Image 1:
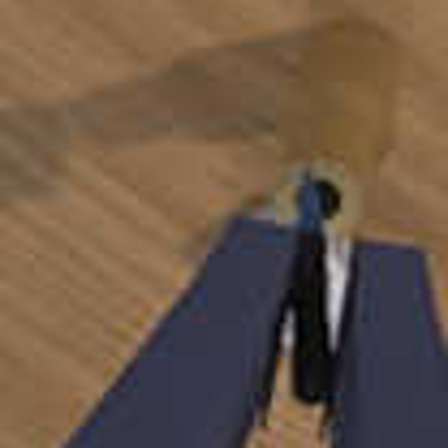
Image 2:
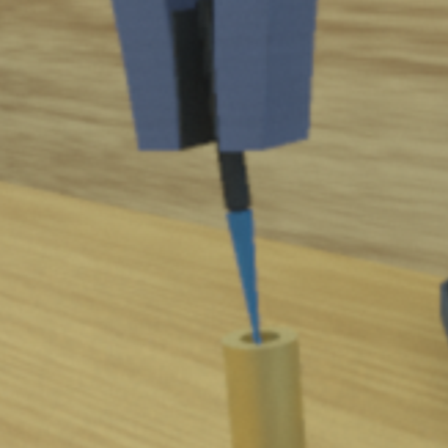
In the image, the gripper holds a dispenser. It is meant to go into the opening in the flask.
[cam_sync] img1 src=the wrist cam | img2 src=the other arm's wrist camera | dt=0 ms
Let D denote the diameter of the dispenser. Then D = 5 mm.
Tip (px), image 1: (308, 169)
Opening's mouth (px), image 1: (317, 199)
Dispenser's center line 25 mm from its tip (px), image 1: (309, 244)
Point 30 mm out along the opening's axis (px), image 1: (299, 275)
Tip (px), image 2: (258, 344)
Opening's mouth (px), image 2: (259, 337)
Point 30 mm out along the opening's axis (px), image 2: (246, 178)
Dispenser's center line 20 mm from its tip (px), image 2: (242, 237)
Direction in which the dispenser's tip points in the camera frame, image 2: [0.14, 0.97, 0.20]
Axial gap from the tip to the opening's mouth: 0.02 cm
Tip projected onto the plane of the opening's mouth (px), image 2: (258, 346)
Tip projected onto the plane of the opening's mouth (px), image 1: (308, 169)
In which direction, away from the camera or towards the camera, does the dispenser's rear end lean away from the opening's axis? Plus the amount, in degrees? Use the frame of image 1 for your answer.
4.5° away
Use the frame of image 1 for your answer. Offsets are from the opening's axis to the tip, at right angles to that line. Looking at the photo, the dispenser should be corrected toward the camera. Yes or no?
No
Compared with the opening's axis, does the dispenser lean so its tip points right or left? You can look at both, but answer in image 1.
Left
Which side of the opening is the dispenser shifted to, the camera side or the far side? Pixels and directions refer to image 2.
The camera side, 5.5 mm.
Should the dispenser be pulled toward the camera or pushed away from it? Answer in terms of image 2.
pushed
